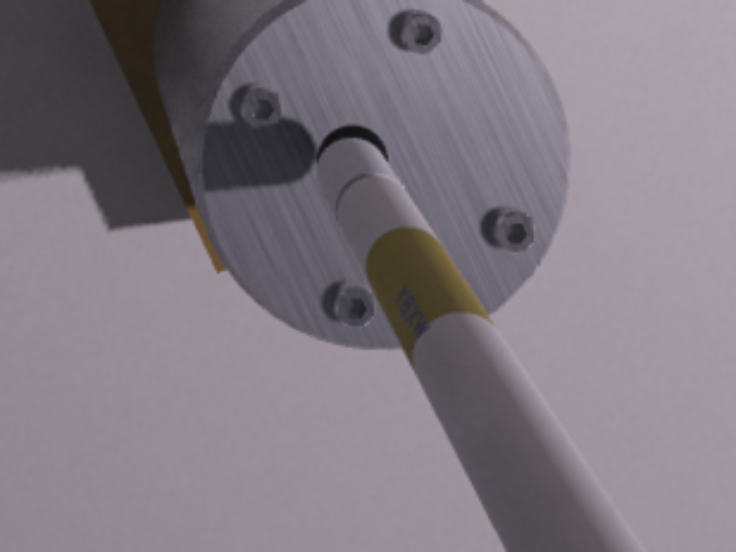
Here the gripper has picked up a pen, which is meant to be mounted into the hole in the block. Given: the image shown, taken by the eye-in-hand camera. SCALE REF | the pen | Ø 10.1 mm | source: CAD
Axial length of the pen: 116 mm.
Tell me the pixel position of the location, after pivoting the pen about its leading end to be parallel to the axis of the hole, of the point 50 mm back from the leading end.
(513,416)
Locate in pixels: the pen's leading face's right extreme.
(377,169)
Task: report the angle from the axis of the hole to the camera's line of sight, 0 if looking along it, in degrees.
30°
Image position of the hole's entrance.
(352,160)
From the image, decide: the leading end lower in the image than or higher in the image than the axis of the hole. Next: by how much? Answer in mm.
Higher, 2.0 mm
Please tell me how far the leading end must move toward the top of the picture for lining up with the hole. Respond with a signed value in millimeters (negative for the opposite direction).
-2.0
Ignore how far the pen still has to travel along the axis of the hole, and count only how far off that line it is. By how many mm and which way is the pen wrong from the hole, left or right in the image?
2.6 mm left
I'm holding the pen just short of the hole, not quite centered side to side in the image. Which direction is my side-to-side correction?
Rightward.
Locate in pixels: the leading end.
(349,169)
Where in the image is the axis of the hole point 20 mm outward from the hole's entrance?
(400,231)
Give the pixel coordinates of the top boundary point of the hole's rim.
(352,124)
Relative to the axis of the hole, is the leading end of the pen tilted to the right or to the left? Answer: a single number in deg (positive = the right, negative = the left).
1
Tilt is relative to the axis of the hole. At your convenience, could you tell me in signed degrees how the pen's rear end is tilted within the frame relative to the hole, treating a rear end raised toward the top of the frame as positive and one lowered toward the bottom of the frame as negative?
-2°
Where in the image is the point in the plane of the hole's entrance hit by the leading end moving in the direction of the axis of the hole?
(335,147)
